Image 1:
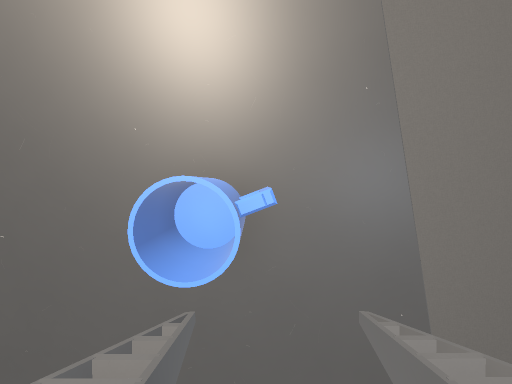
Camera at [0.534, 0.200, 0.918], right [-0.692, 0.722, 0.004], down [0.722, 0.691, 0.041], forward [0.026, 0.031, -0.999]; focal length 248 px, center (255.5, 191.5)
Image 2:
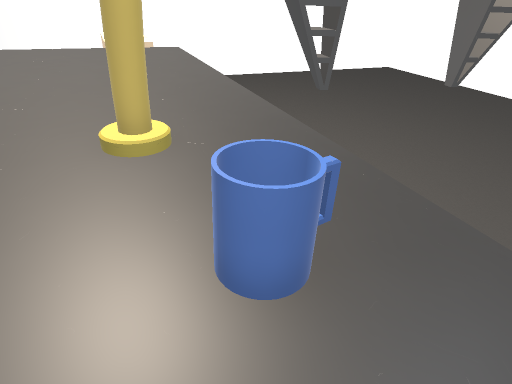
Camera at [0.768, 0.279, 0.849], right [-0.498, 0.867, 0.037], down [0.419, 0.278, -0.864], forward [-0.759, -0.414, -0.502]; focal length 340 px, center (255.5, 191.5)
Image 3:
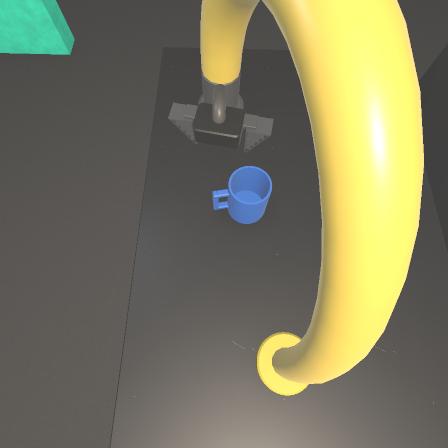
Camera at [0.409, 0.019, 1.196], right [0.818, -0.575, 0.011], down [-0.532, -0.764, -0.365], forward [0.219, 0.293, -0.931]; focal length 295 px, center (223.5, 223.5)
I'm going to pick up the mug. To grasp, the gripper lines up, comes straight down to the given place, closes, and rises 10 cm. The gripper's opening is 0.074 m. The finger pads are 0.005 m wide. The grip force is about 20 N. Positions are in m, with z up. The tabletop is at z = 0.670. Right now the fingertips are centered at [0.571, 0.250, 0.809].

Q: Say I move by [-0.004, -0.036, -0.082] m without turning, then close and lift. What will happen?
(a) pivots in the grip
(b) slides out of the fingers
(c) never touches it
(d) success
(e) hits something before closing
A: d

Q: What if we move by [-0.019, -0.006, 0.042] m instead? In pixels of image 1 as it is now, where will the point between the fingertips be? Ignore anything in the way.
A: [321, 333]

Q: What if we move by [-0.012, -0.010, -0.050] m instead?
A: [271, 251]

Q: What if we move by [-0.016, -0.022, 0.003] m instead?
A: [268, 260]

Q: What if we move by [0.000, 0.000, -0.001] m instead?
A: [277, 316]

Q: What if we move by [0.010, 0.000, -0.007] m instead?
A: [261, 324]

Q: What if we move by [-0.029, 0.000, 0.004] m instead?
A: [325, 274]

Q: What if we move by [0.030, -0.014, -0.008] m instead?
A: [211, 332]
